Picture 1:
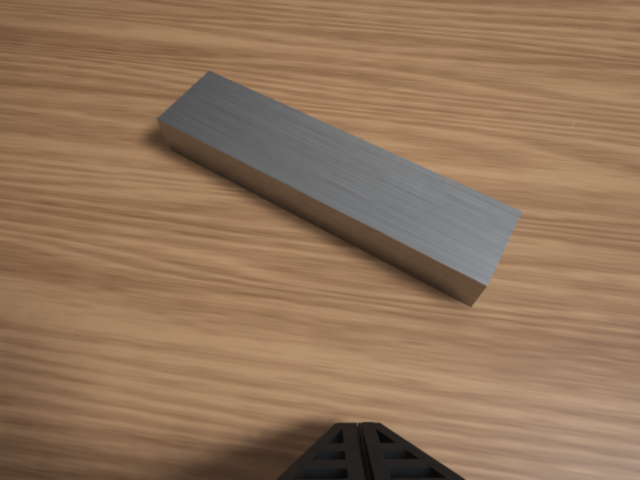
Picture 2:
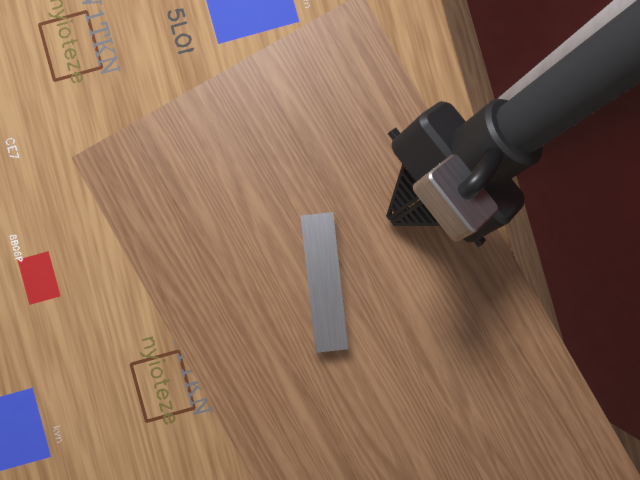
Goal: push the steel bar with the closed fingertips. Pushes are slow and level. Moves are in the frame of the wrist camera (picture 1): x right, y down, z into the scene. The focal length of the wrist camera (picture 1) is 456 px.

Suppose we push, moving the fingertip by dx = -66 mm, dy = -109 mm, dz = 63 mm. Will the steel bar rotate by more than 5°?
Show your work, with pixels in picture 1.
The push goes from [357, 429] to [188, 108].
In picture 1, it goes mostly up.
The center of mass is at [327, 177]. Projected to the push's height, it's at [327, 171].
The push's line passes left of the center of mass.
Pushing up, left of the center of mass, turns it clockwise.
Answer: Yes.
